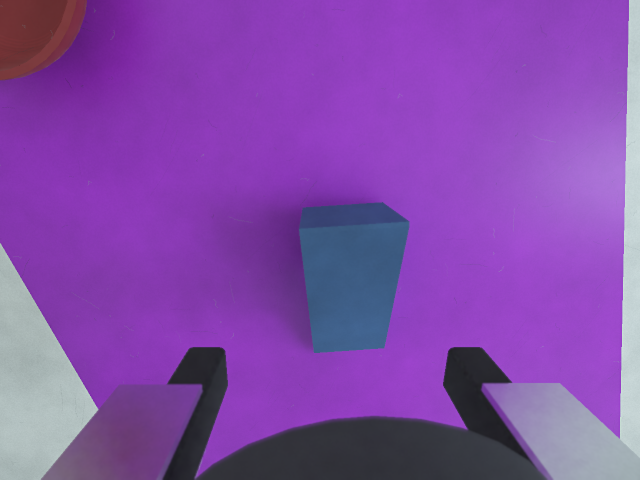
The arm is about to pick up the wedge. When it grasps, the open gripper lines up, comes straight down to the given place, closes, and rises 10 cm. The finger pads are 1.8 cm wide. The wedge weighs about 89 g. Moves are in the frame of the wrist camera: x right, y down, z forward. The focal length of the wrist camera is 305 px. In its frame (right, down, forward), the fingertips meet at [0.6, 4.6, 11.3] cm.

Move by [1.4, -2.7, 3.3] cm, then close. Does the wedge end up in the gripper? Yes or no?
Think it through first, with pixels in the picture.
Open fingertips: [279, 280] and [445, 281]
Their height above the table: 2.9 cm
Way in: clear.
The fingers overlap it by 0.9 cm from their tips.
Width at the pads: 4.3 cm
Once gripped, the pads press on it head-on.
Weight: about 89 g
Center of mass: [348, 270], 0.1 cm horizontally from the middle of where it's gripped
The pads can hold that.
Answer: Yes
